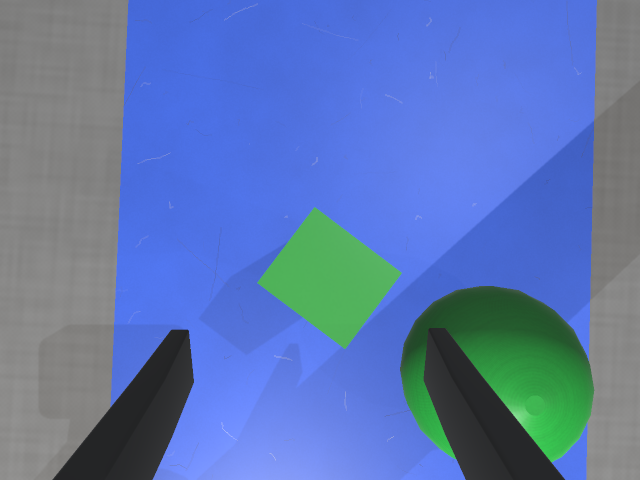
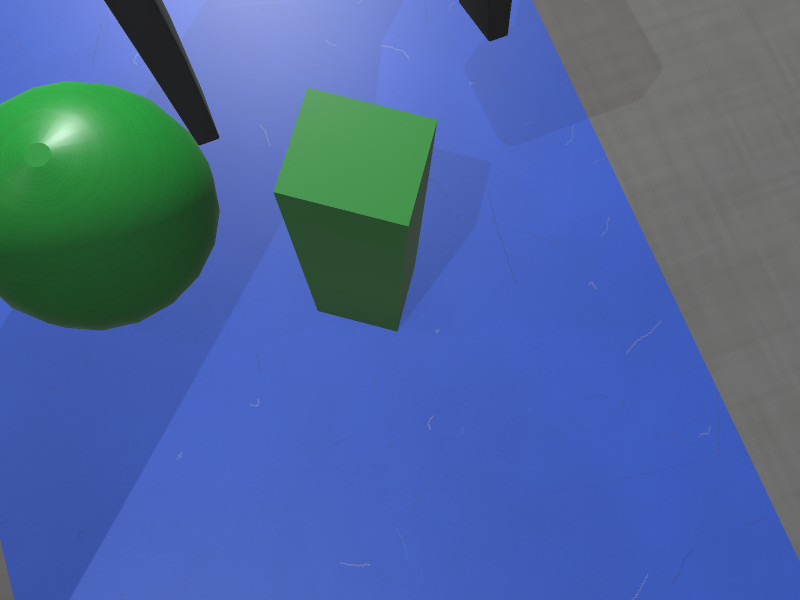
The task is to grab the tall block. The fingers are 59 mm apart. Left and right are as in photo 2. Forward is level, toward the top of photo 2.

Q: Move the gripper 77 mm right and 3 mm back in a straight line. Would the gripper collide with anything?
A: Yes
